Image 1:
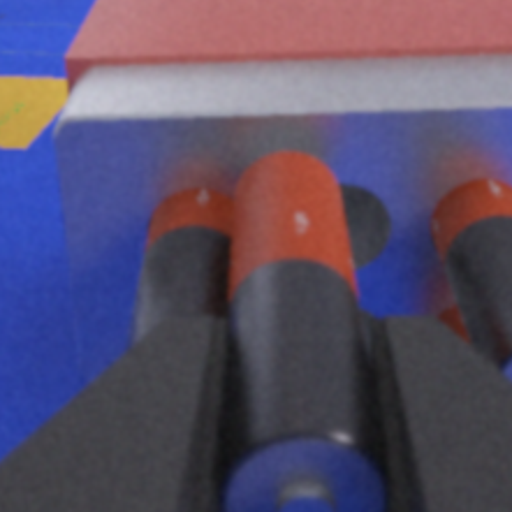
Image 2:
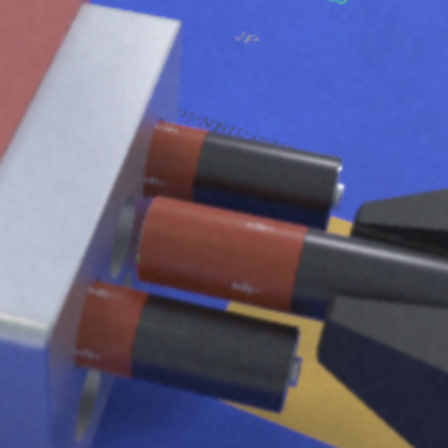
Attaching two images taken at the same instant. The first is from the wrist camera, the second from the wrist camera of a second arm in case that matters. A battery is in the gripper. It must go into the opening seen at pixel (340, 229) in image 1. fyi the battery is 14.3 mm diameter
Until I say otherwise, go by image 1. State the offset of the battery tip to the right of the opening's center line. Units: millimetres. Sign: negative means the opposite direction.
-6.8
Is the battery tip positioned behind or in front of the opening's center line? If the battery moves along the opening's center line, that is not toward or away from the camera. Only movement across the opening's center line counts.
In front
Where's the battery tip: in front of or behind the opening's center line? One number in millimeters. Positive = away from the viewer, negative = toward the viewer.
-9.9
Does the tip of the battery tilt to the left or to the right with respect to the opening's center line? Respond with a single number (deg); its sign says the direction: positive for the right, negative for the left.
0
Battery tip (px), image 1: (287, 197)
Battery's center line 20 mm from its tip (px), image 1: (292, 285)
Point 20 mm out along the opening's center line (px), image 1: (355, 316)
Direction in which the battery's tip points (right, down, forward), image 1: [-0.02, -0.32, 0.95]
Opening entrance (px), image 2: (123, 236)
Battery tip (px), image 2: (147, 238)
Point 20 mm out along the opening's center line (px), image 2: (235, 260)
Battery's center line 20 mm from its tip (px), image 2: (266, 264)
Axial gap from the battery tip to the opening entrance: 6.2 mm
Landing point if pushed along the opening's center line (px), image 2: (110, 230)
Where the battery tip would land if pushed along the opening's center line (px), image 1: (285, 175)
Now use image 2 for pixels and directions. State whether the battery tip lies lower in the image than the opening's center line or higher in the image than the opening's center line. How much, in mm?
0.5 mm higher
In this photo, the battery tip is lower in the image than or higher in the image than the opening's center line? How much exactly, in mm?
0.5 mm higher
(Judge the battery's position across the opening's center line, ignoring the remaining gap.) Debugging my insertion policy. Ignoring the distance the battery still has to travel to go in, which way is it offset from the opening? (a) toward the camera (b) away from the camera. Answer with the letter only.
a
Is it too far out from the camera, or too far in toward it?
Too far in toward the camera, 12.0 mm.
